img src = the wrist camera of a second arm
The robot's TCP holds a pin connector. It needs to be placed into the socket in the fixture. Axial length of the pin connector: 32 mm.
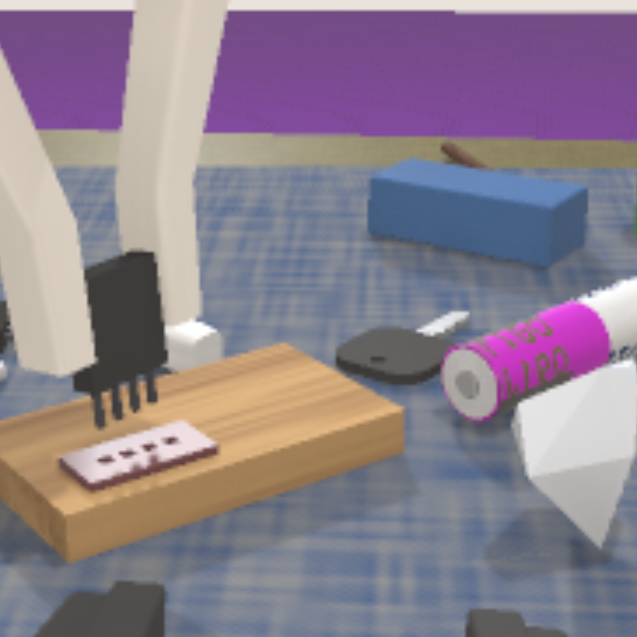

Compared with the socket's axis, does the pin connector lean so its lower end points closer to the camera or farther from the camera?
Closer

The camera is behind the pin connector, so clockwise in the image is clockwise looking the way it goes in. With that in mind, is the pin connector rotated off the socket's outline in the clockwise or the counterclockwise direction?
It's rotated off in the counterclockwise direction.

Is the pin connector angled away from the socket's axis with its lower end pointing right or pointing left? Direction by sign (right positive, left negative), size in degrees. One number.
4

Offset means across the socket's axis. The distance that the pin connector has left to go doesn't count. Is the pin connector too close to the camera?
No.

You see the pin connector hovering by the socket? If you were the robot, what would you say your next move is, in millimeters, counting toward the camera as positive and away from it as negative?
+3.6 mm

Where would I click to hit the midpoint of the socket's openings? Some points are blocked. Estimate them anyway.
(138, 450)

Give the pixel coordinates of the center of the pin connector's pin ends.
(127, 415)

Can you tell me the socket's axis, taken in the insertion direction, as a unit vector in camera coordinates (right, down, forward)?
[0.03, 0.94, 0.35]

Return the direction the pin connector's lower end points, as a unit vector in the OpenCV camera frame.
[0.11, 0.95, 0.29]

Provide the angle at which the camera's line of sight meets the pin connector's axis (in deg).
69°

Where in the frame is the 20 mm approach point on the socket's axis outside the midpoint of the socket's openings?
(133, 360)

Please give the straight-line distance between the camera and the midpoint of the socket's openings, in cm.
31.6 cm

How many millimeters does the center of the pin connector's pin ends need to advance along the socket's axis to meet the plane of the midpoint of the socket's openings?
6.5 mm

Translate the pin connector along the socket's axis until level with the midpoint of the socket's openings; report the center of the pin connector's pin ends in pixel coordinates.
(129, 443)

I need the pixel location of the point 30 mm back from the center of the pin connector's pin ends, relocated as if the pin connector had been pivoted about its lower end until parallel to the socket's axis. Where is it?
(119, 278)
